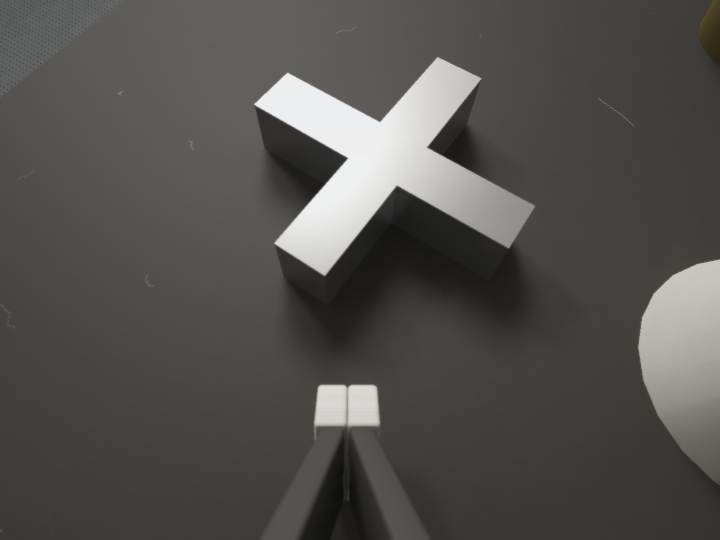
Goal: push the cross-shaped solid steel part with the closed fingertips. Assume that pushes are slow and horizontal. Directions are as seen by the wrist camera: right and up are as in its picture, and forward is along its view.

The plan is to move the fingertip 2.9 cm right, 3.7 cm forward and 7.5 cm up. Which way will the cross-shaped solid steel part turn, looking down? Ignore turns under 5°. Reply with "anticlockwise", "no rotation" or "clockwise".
anticlockwise

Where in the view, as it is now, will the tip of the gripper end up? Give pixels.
(431, 176)

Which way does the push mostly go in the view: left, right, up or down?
up
